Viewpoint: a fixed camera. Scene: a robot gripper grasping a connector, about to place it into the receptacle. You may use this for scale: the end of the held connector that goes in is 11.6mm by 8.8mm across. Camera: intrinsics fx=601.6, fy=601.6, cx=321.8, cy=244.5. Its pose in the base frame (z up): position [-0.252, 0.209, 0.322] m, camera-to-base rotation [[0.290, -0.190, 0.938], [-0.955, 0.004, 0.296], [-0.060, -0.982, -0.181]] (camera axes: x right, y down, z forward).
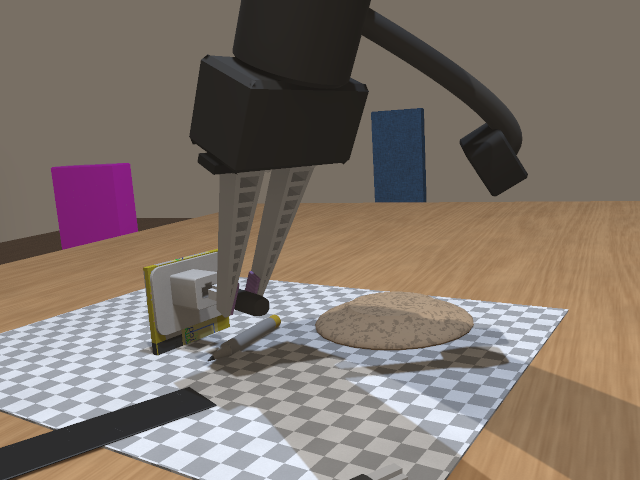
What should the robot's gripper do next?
Tilt the connector's rear end 5 degrees toward the top of the picture and 7 degrees to the far side, pivoting on its tip. Then guide it straight in.
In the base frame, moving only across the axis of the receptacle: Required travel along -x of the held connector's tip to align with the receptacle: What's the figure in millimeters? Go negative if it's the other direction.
0
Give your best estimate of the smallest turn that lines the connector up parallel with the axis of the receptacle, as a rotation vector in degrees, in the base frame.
[-2, 1, 9]
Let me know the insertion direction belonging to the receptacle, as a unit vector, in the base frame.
[0.34, 0.94, 0.00]
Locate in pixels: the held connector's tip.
(215, 292)
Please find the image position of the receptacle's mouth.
(209, 291)
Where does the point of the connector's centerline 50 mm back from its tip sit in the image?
(260, 306)
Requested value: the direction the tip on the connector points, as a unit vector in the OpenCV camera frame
[-0.70, -0.13, 0.70]
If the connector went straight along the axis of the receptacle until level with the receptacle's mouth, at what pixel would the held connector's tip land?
(208, 291)
